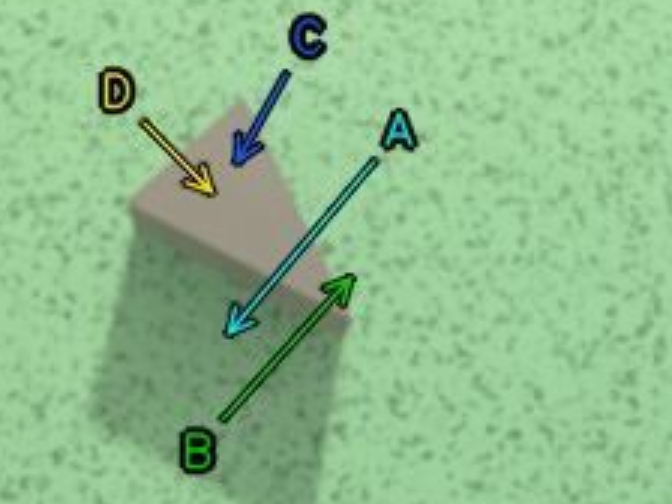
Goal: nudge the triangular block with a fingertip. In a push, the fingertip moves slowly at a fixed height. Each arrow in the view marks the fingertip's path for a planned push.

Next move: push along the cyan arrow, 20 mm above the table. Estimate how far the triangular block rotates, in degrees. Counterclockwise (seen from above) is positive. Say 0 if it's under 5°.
-52
